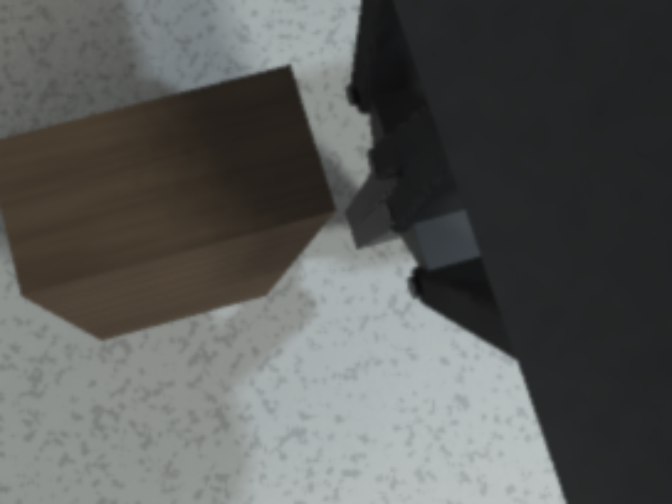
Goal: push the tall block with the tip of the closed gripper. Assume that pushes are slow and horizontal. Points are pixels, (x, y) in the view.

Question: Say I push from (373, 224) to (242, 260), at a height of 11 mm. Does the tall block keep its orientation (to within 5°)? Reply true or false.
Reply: true
